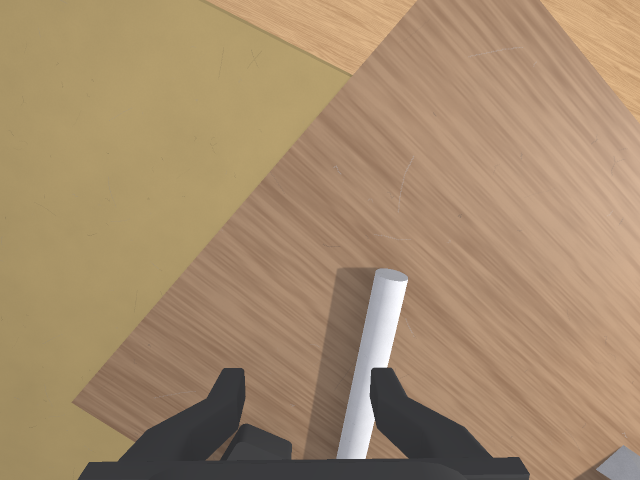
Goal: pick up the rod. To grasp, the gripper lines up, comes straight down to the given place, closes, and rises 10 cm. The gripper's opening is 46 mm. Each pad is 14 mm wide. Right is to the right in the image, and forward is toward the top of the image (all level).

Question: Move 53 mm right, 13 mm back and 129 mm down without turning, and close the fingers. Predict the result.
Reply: It's held firmly, and lifts cleanly.

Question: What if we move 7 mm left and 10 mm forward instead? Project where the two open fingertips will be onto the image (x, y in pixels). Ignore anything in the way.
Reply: [224, 361] and [352, 360]

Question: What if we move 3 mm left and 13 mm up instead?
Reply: [228, 409] and [366, 408]

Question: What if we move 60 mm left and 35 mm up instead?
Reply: [8, 468] and [176, 466]
